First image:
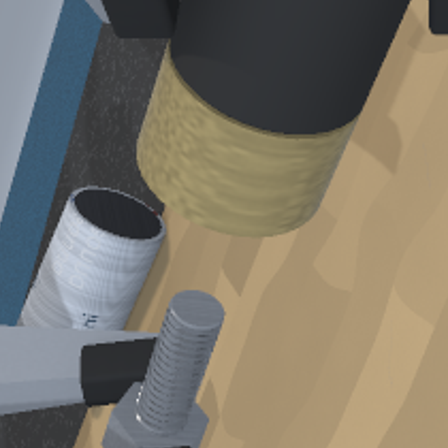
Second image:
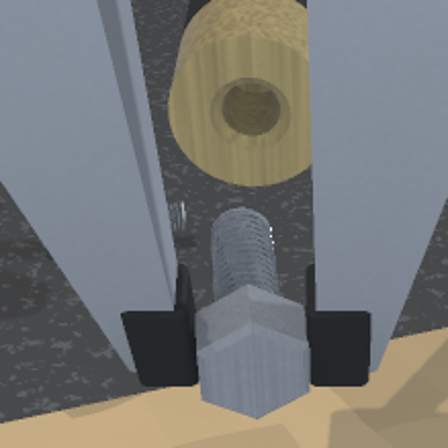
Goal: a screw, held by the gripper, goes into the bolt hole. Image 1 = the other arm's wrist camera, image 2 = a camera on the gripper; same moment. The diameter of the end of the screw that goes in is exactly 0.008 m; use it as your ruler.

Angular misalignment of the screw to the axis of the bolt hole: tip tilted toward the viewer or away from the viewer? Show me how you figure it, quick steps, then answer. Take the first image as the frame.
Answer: Tip at (197,307)
20 mm back along its center line: (163,409)
If it were straight, that would be at (163,397)
The difference has a component of 12.1 px toward the viewer
At about 5.57 px/mm, that's 12.1 / 5.57 = 2.2 mm
Its back end leans asin(2.2 / 20) = 6° that way, so its tip points away from the viewer
So: Away

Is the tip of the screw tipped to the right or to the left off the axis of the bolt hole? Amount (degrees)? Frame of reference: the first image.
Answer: Left, 2°

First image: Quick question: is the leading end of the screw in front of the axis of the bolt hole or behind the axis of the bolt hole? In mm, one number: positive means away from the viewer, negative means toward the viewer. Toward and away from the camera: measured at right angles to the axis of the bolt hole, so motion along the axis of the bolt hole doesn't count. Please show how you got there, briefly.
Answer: The first image: tip at (197,307), bolt hole at (232,167)
The second image: tip at (240,232), bolt hole at (250,115)
Let g be the gap along the axis, d the offset away from the first image's camera, and s the offset to the right in the first image
s ≈ 2.4 mm
In the first image it looks 19.7 mm out along the axis: 0.77 g - 0.64 d + 0.01 s = 19.7
In the second image it looks 0.4 mm across the axis (right is positive): -0.9 d + 0.45 s = 0.4
Solving: g = 26.2 mm, d = 0.8 mm
So: 0.8
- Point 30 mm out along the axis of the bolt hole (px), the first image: (173,323)
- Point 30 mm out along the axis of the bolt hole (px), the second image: (237,232)
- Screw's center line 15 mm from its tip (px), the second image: (247,302)
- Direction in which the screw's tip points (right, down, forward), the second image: [-0.10, -0.67, 0.73]
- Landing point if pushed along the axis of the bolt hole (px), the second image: (251,130)
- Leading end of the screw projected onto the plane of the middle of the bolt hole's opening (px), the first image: (251,170)
